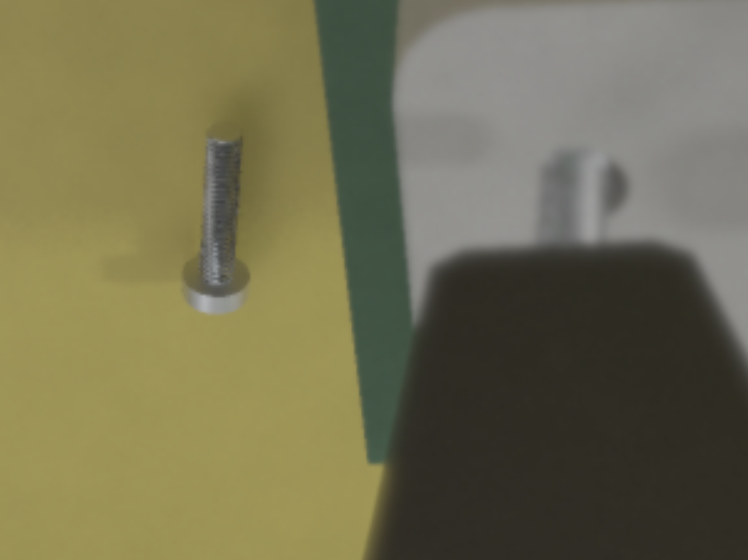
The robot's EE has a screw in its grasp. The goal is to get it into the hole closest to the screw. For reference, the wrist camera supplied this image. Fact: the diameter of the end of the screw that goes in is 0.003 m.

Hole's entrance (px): [587, 188]
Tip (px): [574, 172]
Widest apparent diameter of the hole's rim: 84 px
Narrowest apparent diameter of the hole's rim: 66 px
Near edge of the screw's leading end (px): [573, 143]
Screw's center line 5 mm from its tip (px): [569, 241]
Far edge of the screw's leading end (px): [575, 200]
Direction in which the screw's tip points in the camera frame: [0.12, -0.63, 0.77]
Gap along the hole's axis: 2.5 mm
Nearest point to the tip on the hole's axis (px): [588, 224]
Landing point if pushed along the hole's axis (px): [573, 137]

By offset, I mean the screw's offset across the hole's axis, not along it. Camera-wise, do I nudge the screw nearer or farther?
farther

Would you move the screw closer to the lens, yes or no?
No

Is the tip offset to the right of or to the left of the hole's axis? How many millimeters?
0.5 mm left

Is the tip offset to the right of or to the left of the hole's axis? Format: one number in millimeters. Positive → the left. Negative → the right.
0.5
